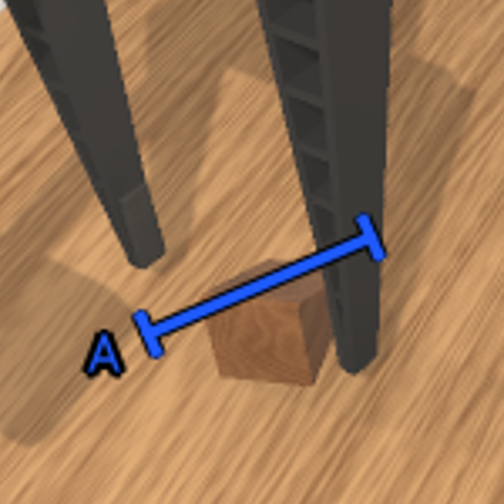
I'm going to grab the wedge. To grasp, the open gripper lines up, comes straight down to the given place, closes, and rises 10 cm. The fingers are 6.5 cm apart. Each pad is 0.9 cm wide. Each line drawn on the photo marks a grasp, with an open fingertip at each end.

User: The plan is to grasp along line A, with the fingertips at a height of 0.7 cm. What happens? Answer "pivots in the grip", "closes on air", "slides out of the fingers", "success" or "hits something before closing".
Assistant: slides out of the fingers
